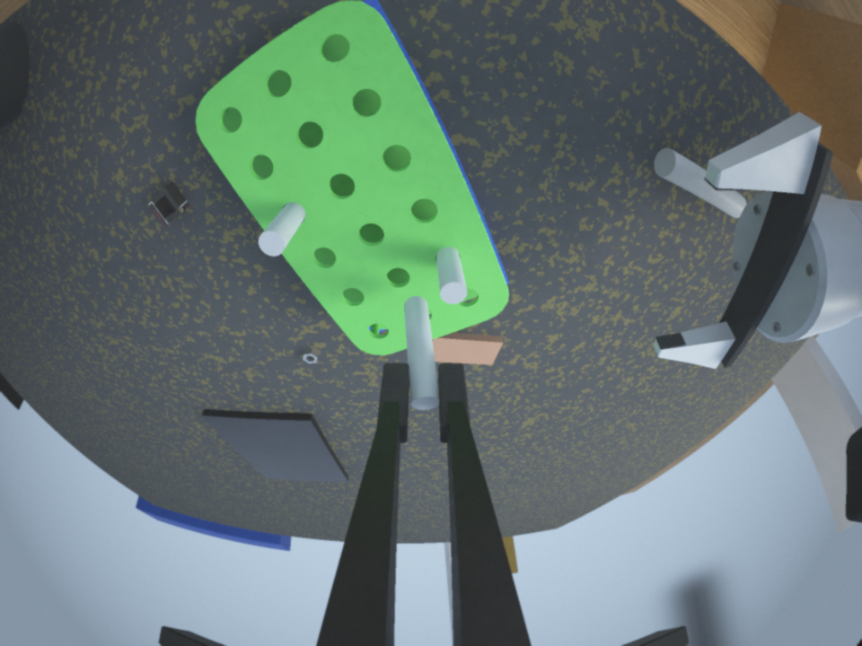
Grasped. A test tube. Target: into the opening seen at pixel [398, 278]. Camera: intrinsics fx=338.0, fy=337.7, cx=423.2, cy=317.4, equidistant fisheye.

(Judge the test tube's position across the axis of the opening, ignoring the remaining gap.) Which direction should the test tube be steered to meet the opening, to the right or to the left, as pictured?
It should be steered to the left.
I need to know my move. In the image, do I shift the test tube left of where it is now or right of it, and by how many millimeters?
Left of it, 8 mm
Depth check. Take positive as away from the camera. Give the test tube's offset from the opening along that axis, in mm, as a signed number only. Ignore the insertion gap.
+5
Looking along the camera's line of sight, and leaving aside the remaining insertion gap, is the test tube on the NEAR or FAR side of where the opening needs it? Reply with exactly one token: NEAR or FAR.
FAR
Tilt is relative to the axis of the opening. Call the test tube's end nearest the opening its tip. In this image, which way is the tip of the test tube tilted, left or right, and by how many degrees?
Left, 4.2 degrees
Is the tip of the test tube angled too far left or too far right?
Too far left
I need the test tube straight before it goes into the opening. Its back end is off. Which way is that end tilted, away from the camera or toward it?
Away from the camera.
